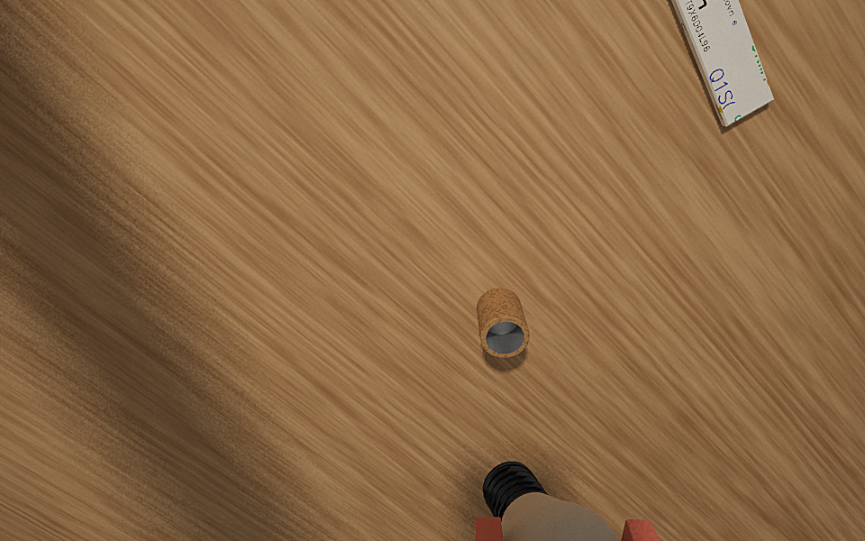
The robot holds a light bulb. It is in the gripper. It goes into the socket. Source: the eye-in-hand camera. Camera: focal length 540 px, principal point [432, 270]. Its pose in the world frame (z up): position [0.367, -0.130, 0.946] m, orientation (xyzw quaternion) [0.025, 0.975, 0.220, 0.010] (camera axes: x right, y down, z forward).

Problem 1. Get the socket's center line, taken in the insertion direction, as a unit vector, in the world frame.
[0.00, 0.00, -1.00]

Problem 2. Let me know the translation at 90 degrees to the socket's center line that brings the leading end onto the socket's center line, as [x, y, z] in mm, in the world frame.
[-7.8, 3.3, 0.0]

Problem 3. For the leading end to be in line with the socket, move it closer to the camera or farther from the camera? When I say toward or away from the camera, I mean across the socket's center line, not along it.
farther

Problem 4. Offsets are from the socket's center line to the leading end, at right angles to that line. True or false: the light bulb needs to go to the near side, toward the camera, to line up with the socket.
False

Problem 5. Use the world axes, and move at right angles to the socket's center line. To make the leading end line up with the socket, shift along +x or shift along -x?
-x

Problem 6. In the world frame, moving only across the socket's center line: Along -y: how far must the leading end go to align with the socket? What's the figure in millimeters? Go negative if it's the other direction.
-3.3

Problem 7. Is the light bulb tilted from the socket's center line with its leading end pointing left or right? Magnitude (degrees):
left, 17°

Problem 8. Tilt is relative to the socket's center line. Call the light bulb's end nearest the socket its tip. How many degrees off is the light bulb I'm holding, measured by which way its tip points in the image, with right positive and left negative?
-17°

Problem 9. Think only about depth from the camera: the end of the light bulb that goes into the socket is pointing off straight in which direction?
Away from the camera

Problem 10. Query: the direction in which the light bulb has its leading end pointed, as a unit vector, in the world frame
[0.26, 0.21, -0.94]
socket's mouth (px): [505, 338]
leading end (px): [507, 484]
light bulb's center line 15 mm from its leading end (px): [531, 522]
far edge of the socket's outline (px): [507, 353]
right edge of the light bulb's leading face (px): [531, 475]
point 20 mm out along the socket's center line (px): [511, 369]
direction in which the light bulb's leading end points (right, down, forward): [-0.24, -0.21, 0.95]
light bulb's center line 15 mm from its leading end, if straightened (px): [514, 535]
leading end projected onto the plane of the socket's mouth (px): [484, 331]
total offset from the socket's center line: 8.5 mm
